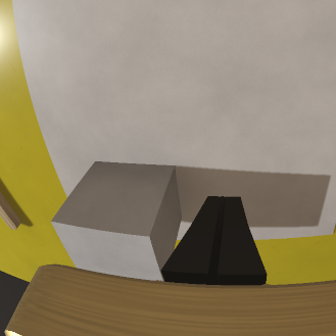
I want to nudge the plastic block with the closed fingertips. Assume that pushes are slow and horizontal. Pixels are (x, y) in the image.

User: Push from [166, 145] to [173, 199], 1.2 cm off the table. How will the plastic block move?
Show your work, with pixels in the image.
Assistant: In the image, it goes mostly down.
The center of mass is at [124, 220]. Projected to the push's height, it's at [134, 199].
The push's line passes right of the center of mass.
Pushing down, right of the center of mass, turns it clockwise.
Answer: It slides, and turns clockwise by about 15° (seen from above).
